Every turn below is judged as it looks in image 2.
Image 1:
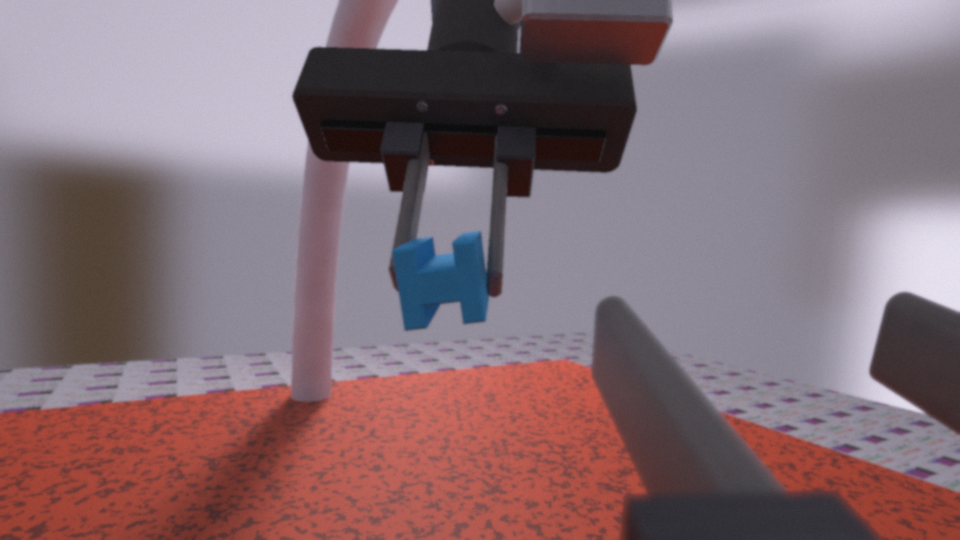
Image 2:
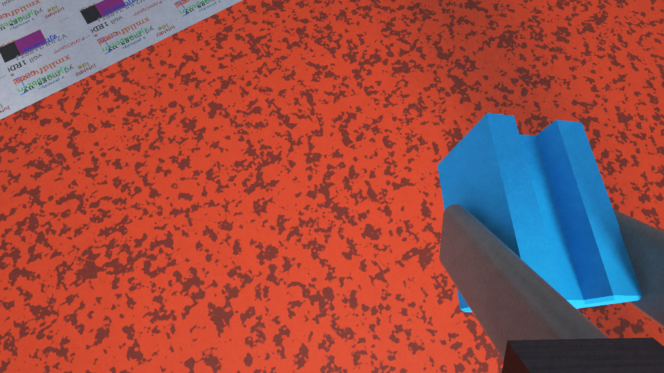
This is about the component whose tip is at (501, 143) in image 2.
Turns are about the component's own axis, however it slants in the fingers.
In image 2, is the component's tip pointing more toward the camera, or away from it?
away
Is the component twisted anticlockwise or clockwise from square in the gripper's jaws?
clockwise
